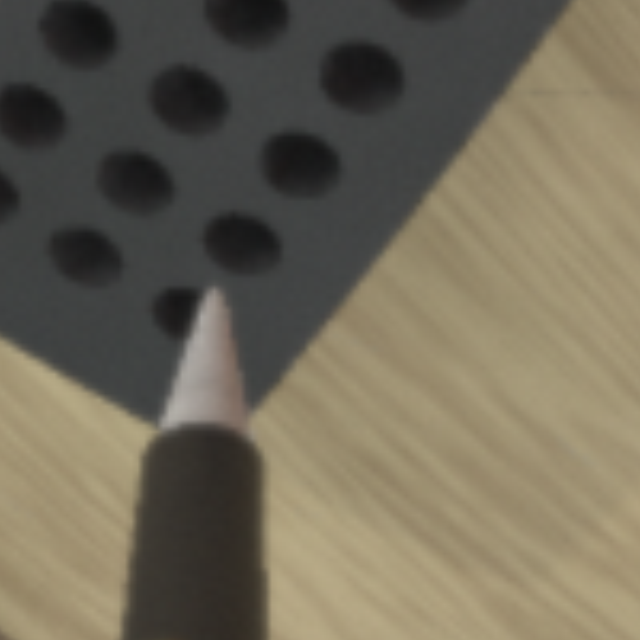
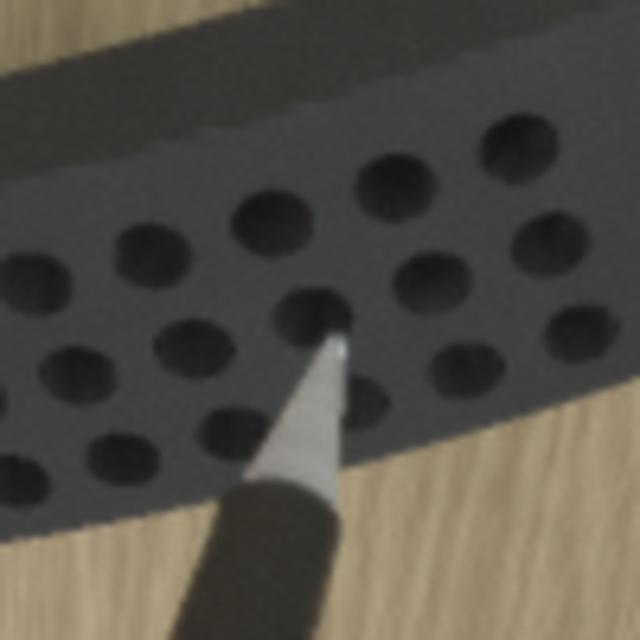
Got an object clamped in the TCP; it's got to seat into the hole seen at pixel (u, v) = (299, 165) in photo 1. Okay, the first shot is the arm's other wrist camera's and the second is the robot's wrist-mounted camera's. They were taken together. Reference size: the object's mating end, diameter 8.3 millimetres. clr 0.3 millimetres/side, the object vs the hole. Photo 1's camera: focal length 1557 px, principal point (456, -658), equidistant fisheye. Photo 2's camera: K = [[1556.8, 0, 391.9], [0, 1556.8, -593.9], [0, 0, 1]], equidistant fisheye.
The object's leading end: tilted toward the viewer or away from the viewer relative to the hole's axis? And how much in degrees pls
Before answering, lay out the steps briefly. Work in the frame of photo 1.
If it were straight, the object would be seen about 41° from end-on
It's seen about 31° from end-on
Its rear end leans 41 - 31 = 10° toward the viewer, so its leading end points away from the viewer
=> 10° away
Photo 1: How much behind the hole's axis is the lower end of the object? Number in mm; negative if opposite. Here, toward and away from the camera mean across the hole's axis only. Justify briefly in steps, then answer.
Photo 1: leading end at (214, 296), hole at (299, 165)
Photo 2: leading end at (335, 342), hole at (272, 224)
Let g be the gap along the axis, d the offset away from photo 1's camera, and s the offset to the right in photo 1
s ≈ -2.9 mm
In photo 1 it looks 15.2 mm out along the axis: 0.57 g + 0.82 d + 0.01 s = 15.2
In photo 2 it looks 12.0 mm out along the axis: 0.54 g - 0.36 d - 0.76 s = 12.0
Solving: g = 20.9 mm, d = 4.1 mm
=> 4.1
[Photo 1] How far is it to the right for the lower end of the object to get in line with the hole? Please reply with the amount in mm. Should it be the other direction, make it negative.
2.9
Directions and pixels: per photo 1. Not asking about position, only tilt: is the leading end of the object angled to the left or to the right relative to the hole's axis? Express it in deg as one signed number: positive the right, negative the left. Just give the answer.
-9
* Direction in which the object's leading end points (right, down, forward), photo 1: [-0.11, 0.07, 0.99]
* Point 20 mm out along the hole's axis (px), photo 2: (282, 333)
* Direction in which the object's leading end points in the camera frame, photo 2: [0.12, 0.02, 0.99]
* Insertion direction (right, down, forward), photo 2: [-0.11, -0.04, 0.99]
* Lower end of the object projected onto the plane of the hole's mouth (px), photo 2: (319, 228)
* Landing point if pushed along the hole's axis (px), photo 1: (263, 183)
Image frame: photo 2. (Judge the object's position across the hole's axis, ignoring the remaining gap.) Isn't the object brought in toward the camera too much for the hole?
No
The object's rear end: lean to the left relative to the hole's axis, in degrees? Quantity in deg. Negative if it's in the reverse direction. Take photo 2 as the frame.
13
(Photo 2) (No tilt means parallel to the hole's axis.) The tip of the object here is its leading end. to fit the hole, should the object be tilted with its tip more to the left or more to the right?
left
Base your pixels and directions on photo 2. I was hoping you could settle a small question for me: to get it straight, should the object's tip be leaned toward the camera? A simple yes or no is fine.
Yes
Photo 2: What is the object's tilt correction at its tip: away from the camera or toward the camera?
The tip needs 5° toward the camera.
